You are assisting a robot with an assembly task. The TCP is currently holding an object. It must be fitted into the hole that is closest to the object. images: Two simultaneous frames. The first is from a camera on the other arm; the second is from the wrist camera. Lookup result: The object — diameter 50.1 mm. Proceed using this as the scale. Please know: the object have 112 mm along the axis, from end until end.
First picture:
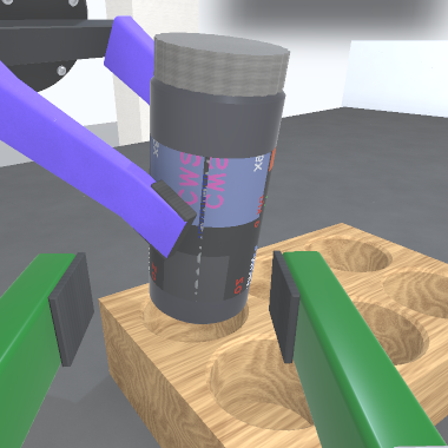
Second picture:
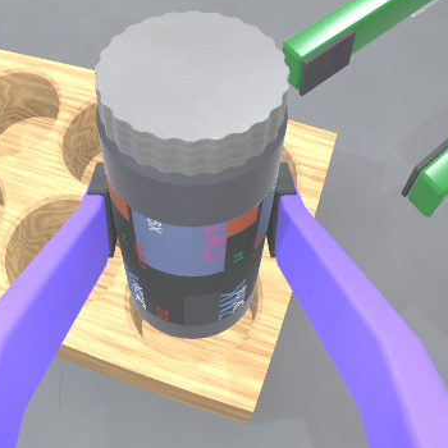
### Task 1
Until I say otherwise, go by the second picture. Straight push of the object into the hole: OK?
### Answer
Not yet. Tilt the object's rear end 4° to the left and 8° nearer to the camera, pivoting on its bottom. Move the object 2.8 mm nearer to the camera. Then guide it straight in.
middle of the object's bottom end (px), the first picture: (198, 293)
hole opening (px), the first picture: (194, 308)
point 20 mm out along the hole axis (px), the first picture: (193, 275)
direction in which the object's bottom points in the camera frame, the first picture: [-0.10, 0.80, 0.59]
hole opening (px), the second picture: (193, 297)
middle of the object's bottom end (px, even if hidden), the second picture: (192, 282)
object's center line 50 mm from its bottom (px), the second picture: (192, 212)
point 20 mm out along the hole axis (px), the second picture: (191, 280)
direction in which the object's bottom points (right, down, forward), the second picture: [0.00, 0.57, 0.82]
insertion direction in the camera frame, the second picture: [0.05, 0.45, 0.89]
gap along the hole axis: 10.0 mm
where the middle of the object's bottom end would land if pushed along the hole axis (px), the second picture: (193, 290)
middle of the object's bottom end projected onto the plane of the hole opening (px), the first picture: (198, 310)
